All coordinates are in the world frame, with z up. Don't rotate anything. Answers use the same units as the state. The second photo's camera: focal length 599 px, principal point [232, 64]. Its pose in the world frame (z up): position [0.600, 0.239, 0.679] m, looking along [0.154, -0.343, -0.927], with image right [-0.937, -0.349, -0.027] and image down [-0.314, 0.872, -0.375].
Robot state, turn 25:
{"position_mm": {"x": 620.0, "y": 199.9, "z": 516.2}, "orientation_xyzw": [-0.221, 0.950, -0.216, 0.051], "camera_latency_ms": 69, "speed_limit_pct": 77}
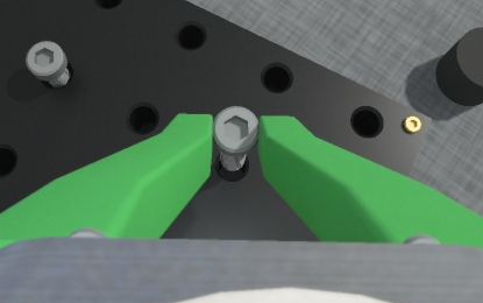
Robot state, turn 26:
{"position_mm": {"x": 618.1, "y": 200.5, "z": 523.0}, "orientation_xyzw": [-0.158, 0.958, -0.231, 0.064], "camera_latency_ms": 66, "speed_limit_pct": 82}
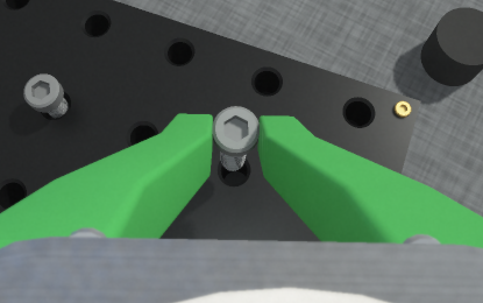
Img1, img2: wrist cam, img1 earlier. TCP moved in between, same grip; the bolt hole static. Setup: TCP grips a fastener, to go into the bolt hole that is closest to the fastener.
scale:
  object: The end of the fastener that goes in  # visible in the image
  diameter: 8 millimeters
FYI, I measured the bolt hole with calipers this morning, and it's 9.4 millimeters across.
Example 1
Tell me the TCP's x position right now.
618.1 mm
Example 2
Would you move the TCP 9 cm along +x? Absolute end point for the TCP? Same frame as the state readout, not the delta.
{"x": 708.1, "y": 200.5, "z": 523.0}
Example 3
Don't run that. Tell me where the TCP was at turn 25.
{"x": 620.0, "y": 199.9, "z": 516.2}
